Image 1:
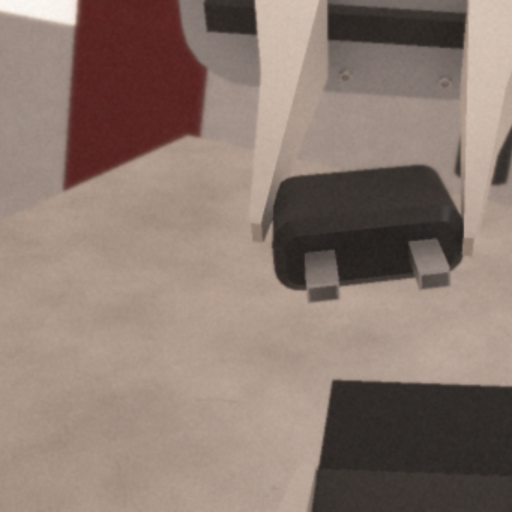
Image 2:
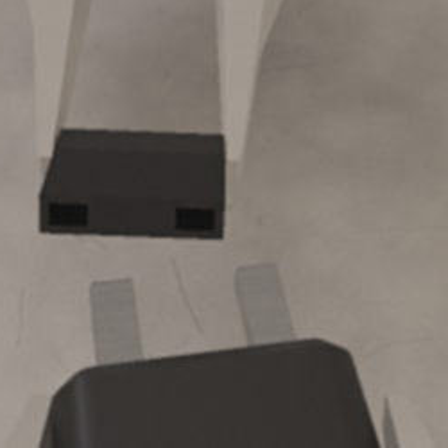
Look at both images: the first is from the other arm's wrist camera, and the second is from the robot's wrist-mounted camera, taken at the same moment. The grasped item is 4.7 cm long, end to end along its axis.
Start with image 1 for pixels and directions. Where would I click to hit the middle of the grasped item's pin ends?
x=379, y=287
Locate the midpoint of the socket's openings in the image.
x=424, y=396
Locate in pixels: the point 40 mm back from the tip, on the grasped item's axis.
x=361, y=209
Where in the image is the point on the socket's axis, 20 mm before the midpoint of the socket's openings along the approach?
x=428, y=307
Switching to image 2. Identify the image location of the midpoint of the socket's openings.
x=131, y=217
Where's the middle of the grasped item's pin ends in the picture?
x=183, y=278
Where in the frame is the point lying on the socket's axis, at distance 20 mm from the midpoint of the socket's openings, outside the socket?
x=120, y=289
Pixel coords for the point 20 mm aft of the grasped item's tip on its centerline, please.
x=207, y=406
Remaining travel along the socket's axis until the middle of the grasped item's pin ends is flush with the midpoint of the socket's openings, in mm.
21.7 mm
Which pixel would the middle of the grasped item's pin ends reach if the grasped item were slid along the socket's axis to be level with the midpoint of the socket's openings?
x=188, y=201
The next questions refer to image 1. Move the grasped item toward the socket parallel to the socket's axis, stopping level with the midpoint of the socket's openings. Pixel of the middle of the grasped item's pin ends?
x=369, y=382
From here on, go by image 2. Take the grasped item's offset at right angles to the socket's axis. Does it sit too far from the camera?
No.
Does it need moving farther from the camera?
Yes.
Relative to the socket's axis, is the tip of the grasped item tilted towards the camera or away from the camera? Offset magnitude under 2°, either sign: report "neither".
Towards
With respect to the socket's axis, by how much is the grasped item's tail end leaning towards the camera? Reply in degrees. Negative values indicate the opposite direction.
-20
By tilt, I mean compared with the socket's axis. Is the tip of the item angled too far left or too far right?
Too far left
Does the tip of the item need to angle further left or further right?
Further right
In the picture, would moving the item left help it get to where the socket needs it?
Yes
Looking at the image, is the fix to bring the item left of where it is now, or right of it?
The fix is to bring it left.
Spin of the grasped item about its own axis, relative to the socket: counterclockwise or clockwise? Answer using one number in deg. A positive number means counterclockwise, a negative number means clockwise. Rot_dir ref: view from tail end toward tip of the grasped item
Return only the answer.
-1
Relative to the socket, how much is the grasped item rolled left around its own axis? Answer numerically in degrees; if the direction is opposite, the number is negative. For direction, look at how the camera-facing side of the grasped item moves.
-1
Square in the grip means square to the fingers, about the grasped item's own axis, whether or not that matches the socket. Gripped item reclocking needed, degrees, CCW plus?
+6°
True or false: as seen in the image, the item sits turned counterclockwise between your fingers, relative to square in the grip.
False
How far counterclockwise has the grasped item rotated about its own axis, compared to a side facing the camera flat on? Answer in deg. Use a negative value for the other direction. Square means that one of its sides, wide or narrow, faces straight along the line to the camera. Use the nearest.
-11
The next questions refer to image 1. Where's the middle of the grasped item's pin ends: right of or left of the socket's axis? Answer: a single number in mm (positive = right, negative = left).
-9.8
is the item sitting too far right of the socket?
no
